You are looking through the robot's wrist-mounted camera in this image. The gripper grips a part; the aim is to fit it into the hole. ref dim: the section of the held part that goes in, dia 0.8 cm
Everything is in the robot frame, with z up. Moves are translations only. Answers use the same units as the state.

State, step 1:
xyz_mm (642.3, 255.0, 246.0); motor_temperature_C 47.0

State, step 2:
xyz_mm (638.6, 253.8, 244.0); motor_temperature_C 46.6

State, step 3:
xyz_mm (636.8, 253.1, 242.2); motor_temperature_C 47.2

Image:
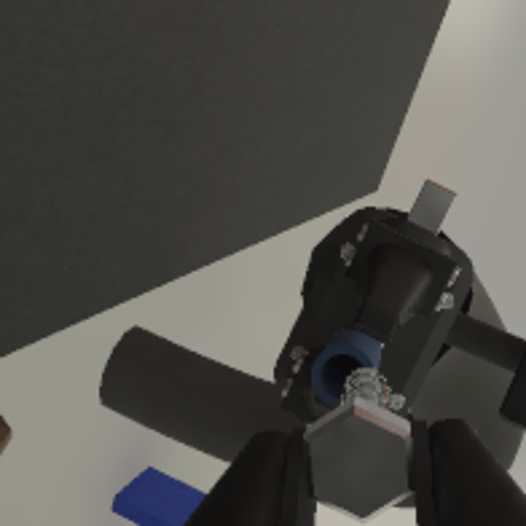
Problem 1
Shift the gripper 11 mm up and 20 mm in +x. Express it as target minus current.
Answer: (20.0, 0.0, 11.0)

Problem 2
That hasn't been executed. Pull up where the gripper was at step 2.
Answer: (638.6, 253.8, 244.0)
